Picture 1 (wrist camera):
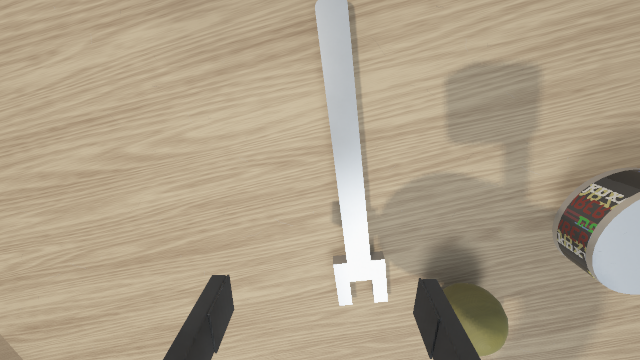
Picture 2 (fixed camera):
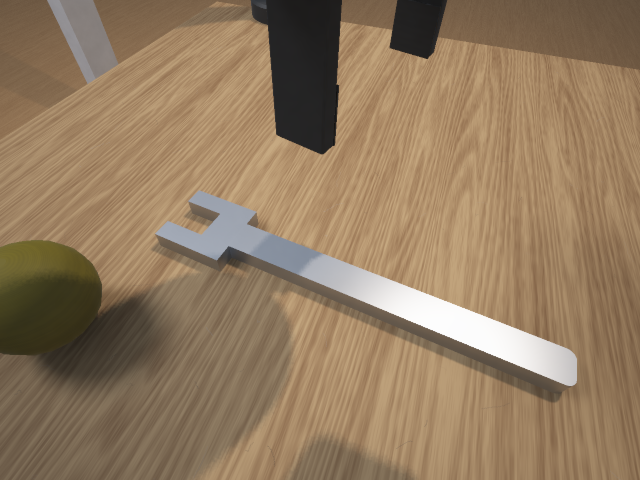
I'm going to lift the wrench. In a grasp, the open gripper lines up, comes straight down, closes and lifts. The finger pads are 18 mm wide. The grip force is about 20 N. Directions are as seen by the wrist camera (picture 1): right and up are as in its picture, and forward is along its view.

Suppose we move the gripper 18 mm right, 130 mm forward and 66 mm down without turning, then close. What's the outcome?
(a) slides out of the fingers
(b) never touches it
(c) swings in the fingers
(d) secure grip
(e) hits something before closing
c

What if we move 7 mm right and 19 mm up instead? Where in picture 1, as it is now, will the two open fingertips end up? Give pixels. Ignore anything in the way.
(249, 244) and (433, 247)

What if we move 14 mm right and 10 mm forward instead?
(270, 282) and (438, 286)

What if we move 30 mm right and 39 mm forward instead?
(308, 262) and (444, 265)

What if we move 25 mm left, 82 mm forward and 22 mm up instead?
(234, 213) and (338, 214)
